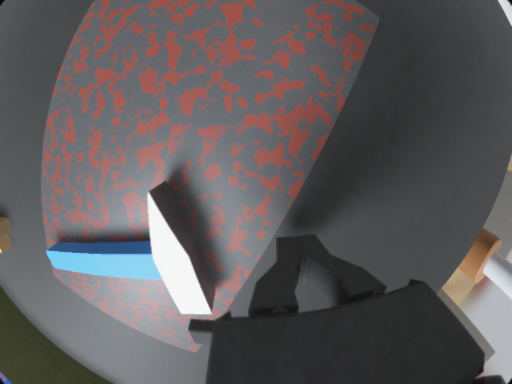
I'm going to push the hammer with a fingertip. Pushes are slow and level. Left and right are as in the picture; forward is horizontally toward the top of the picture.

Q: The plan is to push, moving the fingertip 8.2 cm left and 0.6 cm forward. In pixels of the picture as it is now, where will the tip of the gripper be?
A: [156, 237]

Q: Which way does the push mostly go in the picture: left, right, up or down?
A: left

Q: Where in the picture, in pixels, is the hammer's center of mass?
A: [171, 265]

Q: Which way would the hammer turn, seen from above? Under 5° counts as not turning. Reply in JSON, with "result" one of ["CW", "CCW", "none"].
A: {"result": "CCW"}

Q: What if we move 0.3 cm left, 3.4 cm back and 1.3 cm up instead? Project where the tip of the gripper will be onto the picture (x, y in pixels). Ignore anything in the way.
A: [288, 303]

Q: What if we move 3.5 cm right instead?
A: [349, 243]

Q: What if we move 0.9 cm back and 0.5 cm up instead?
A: [295, 264]

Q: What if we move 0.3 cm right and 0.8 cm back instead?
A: [298, 259]

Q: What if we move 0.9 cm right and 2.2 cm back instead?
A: [305, 275]

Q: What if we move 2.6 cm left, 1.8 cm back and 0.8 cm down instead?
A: [249, 264]
